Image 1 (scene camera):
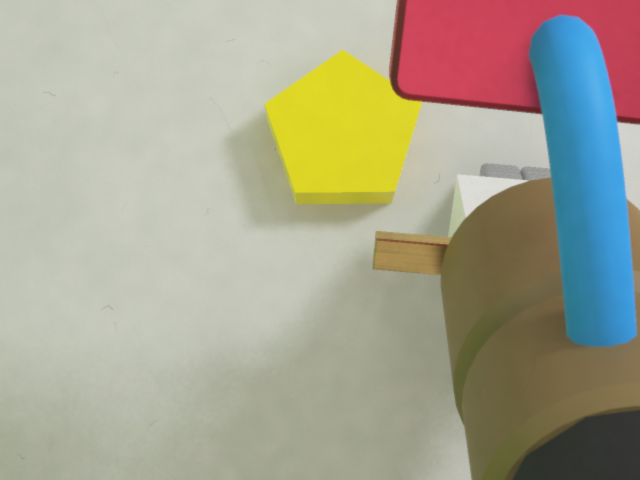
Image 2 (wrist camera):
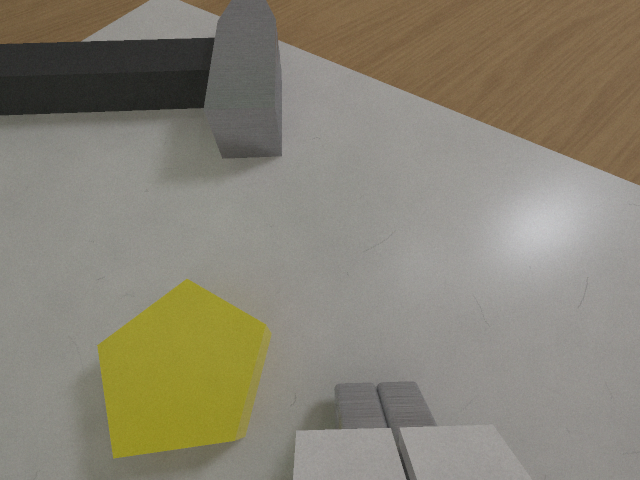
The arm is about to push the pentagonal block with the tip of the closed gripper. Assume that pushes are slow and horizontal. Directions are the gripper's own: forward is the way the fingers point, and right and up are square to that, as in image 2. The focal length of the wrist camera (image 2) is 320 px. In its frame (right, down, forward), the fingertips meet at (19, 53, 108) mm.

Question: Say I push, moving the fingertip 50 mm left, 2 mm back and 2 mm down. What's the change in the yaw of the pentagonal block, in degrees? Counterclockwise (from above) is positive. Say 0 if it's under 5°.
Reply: -26
